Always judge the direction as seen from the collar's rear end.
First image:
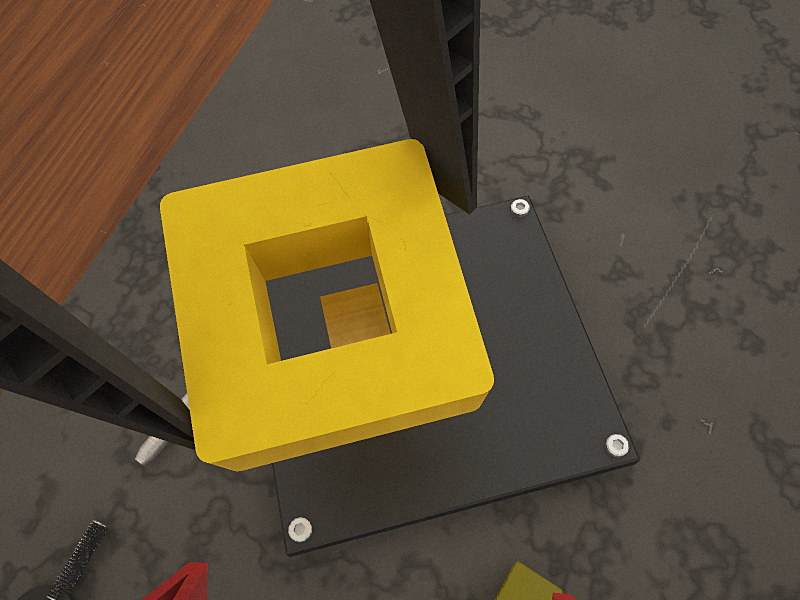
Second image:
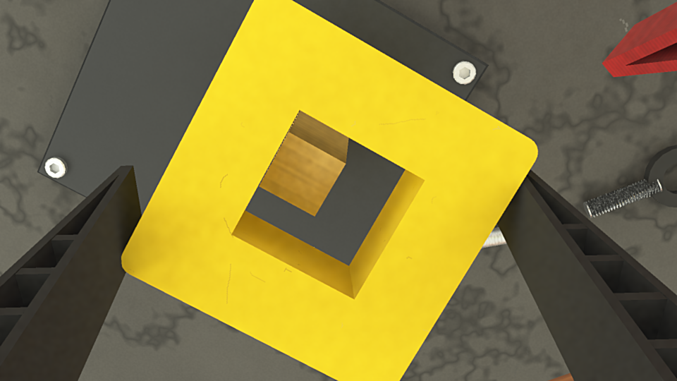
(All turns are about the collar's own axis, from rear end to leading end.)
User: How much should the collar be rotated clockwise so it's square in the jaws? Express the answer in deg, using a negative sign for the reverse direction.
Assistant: -30

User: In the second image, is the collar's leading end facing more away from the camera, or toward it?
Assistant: Away
